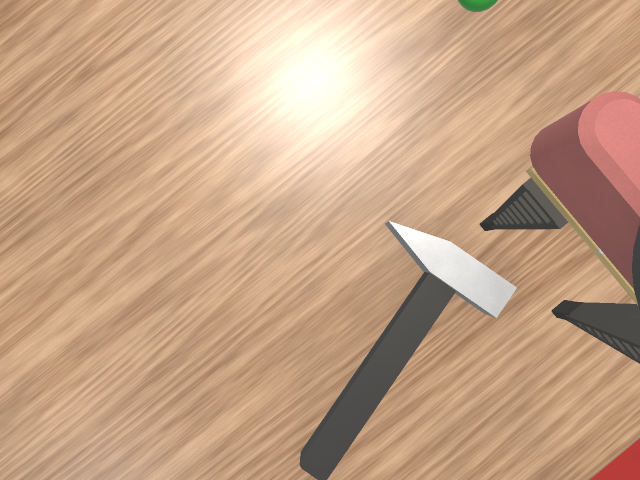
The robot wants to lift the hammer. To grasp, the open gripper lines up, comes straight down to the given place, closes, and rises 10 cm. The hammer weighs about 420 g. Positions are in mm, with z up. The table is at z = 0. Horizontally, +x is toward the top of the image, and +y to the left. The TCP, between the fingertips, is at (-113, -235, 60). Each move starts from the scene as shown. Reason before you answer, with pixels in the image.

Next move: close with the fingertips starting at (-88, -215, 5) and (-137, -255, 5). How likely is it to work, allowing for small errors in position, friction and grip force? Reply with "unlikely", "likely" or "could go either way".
Open fingertips: (467, 231) and (523, 298)
Their height above the table: 5 mm
Way in: clear.
The fingers overlap it by 19 mm from their tips.
They meet a corner or a slope.
That's too steep for friction to hold.
Answer: unlikely

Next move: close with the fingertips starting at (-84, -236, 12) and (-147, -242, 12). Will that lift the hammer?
Open fingertips: (499, 224) and (510, 313)
Their height above the table: 12 mm
Way in: clear.
The fingers overlap it by 13 mm from their tips.
They meet a corner or a slope.
That's too steep for friction to hold.
Answer: No.
